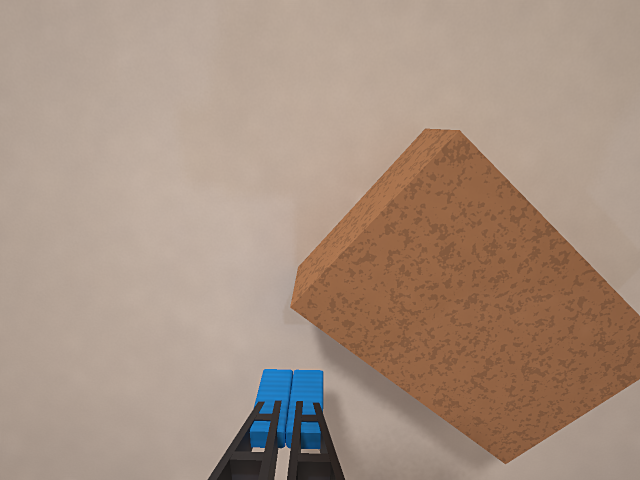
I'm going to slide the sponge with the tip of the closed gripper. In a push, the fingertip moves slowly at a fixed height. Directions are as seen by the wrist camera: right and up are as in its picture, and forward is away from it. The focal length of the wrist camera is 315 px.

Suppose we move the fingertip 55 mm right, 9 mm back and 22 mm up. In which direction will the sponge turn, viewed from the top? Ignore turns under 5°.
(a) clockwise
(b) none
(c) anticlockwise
b

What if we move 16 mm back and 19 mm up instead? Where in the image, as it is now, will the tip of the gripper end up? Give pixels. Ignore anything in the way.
(289, 336)

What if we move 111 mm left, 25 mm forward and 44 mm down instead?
(40, 454)
